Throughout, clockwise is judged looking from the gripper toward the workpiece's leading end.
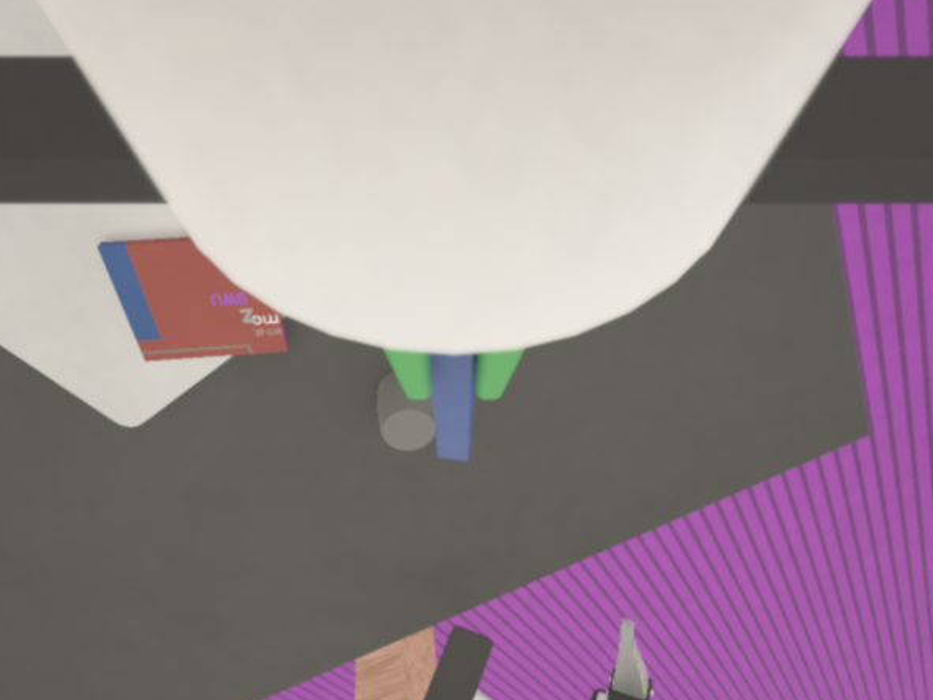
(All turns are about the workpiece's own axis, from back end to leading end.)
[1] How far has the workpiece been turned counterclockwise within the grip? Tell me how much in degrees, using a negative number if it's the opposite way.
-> -8.9
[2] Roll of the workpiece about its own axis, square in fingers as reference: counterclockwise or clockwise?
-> clockwise
